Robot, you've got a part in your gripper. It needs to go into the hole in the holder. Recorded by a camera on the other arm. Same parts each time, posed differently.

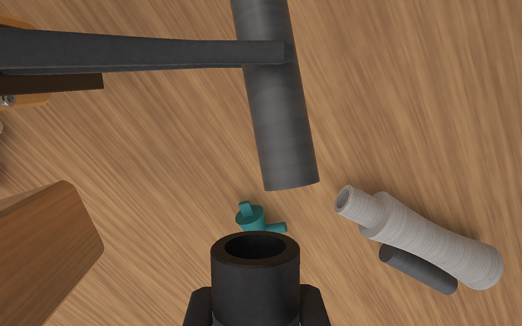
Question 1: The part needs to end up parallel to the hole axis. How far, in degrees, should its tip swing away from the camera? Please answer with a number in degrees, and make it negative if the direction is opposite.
6
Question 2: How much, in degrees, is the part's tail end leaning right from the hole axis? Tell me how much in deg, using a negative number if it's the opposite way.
-10
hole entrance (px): (255, 245)
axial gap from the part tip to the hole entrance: 11.9 mm

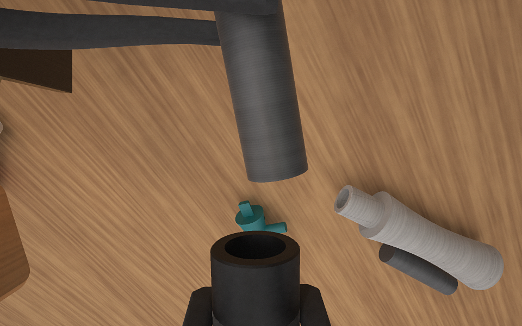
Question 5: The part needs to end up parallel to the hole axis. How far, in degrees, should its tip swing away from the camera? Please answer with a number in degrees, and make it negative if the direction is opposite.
-5
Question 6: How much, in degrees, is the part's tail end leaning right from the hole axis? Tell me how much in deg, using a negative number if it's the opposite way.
-10
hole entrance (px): (255, 245)
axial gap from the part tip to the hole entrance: 15.8 mm

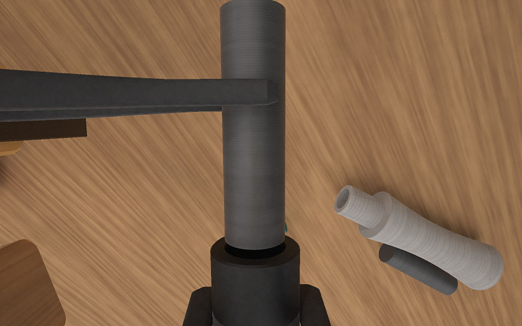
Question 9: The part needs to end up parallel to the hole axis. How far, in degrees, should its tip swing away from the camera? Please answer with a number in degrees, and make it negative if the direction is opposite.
0
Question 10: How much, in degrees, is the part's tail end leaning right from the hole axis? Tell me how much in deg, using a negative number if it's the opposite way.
0
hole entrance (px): (255, 245)
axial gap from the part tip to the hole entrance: 1.9 mm

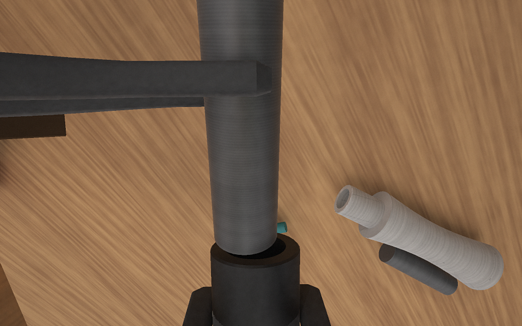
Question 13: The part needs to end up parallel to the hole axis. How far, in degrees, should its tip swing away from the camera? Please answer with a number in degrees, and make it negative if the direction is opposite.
-17
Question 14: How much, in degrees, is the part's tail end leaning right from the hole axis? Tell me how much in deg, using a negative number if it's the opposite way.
0
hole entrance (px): (255, 245)
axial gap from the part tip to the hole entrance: 3.6 mm

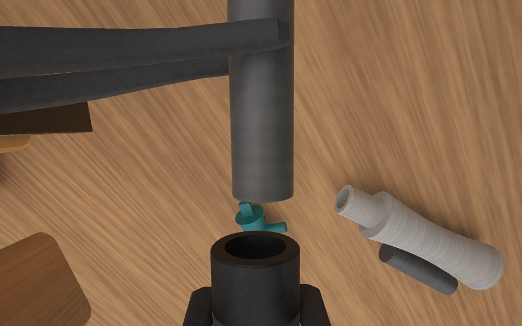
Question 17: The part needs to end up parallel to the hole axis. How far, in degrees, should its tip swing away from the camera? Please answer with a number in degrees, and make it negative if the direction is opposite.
-2
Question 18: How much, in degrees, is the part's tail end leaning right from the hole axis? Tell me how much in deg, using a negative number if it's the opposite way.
0
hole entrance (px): (255, 245)
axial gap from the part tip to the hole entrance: 11.3 mm

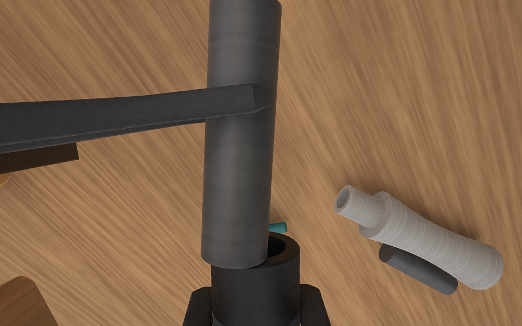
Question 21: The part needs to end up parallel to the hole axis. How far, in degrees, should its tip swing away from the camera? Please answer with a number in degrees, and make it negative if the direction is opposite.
1
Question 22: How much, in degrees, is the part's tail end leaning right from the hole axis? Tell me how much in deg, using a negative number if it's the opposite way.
4
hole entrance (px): (255, 245)
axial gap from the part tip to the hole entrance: 0.9 mm

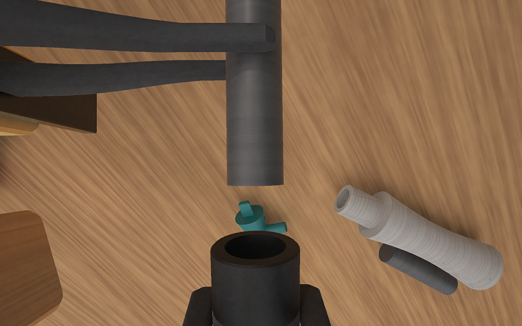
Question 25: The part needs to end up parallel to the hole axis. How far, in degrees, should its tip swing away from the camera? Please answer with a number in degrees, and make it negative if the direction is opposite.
8
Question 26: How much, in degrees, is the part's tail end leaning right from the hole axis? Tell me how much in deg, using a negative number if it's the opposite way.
0
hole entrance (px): (255, 245)
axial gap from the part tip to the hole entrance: 12.4 mm

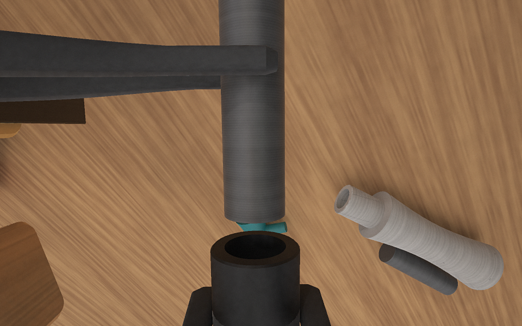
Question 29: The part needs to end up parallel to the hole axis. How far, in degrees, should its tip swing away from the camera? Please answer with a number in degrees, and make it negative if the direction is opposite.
0
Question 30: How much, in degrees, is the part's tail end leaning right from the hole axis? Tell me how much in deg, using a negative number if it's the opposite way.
0
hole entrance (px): (255, 245)
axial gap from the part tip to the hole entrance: 7.1 mm
